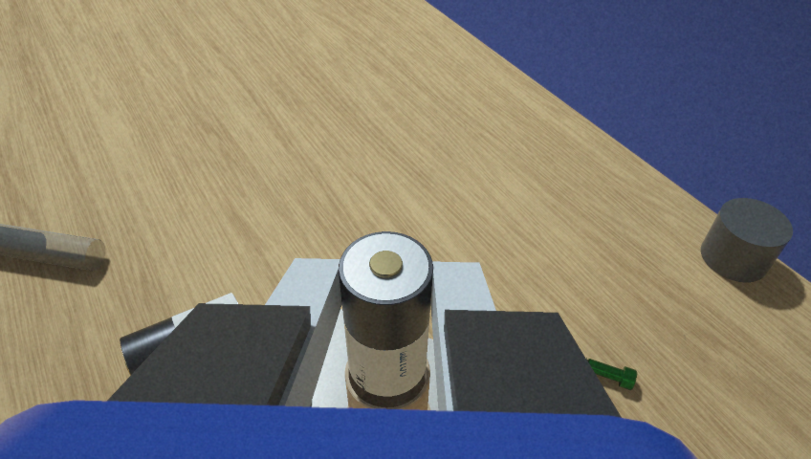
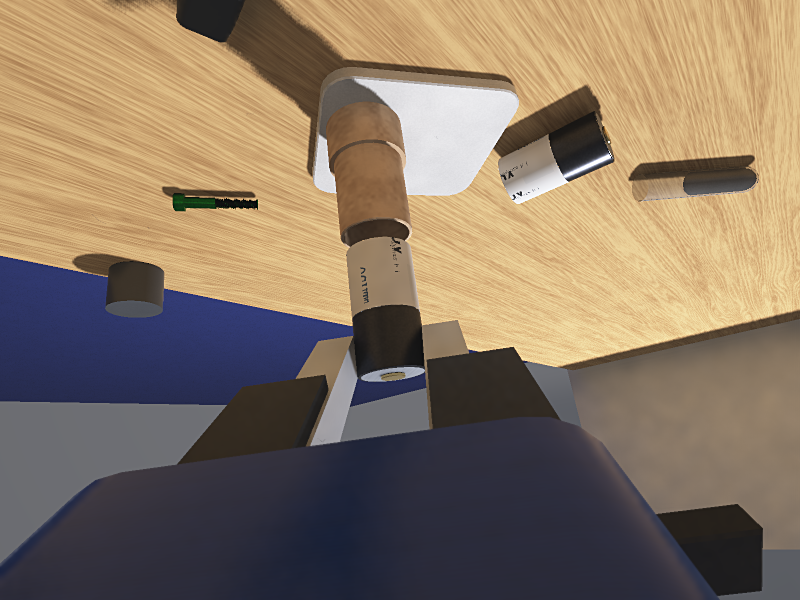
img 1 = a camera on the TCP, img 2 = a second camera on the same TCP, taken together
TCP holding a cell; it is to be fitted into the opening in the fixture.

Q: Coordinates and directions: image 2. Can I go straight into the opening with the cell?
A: Yes. It's lined up and straight, so push it straight in.
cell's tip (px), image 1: (387,360)
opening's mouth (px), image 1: (387,371)
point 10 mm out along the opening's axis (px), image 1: (387,355)
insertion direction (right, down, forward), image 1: [0.00, 0.69, 0.72]
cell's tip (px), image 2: (378,251)
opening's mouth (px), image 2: (376,236)
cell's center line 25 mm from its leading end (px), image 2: (385,310)
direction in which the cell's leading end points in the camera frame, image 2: [-0.12, -0.93, 0.34]
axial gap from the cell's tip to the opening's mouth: 7 mm
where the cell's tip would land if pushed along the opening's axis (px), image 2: (376,236)
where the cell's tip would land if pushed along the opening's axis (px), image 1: (387,371)
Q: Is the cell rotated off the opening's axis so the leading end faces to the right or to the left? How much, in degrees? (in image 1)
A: 0.2 deg left
